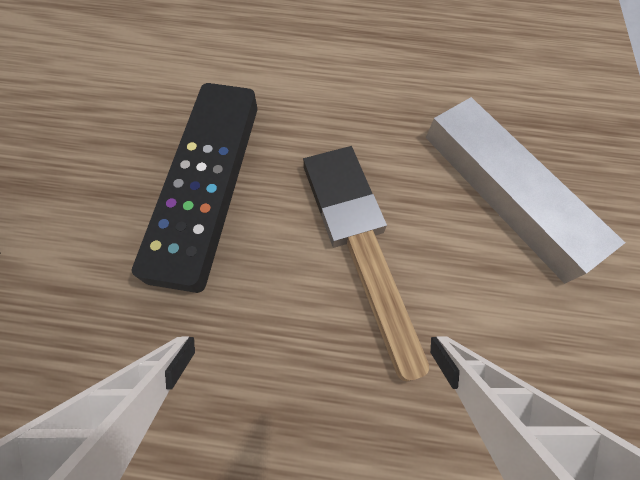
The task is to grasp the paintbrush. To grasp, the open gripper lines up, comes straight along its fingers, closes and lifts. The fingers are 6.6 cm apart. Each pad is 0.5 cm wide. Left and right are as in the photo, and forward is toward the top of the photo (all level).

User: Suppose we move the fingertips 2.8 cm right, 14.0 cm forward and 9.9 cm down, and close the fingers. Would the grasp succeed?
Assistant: No.
